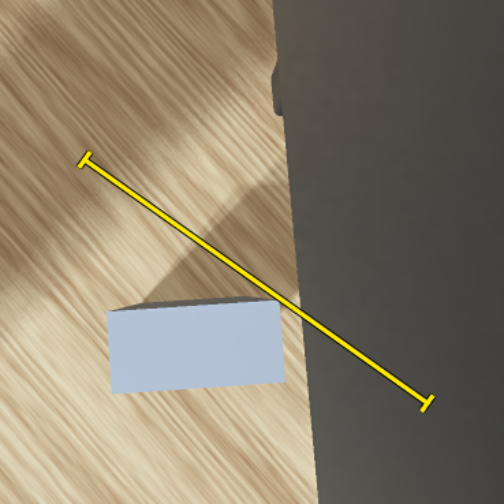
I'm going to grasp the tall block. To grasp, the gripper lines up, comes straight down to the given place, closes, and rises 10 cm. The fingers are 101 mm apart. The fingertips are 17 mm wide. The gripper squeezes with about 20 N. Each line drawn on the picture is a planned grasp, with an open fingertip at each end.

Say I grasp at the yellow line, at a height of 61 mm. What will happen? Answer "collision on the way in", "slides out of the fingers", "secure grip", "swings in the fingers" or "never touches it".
slides out of the fingers
